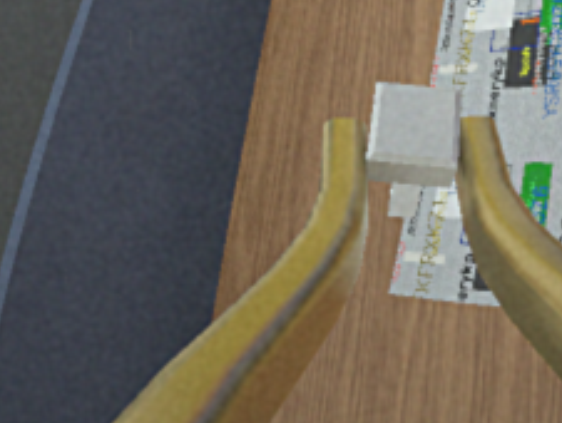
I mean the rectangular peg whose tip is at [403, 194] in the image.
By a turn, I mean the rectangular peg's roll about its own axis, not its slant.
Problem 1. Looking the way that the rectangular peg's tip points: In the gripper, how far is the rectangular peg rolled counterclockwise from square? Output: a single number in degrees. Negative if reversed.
-7
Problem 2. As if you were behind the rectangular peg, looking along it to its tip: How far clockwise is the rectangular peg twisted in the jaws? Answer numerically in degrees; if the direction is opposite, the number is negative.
7
